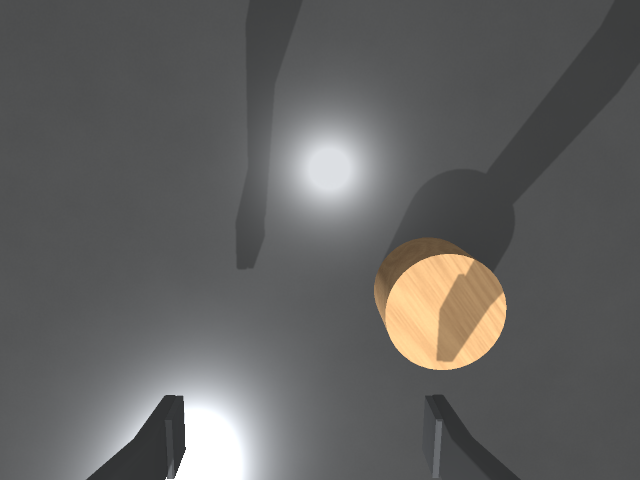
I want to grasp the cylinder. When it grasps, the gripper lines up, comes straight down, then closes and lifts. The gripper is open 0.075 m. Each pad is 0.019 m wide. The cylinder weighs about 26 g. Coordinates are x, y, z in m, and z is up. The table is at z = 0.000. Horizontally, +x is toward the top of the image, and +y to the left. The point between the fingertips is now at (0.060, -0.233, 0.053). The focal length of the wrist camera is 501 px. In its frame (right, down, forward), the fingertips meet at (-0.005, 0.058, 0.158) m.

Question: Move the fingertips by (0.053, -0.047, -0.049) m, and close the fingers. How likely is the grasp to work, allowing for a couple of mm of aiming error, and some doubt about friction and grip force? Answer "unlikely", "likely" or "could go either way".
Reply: unlikely

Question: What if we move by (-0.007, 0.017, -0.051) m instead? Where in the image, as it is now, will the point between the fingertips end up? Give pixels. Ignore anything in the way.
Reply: (265, 370)

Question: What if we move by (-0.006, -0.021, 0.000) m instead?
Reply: (371, 440)

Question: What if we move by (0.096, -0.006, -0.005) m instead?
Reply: (324, 110)

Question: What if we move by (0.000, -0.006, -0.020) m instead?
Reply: (322, 390)

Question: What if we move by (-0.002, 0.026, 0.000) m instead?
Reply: (222, 428)
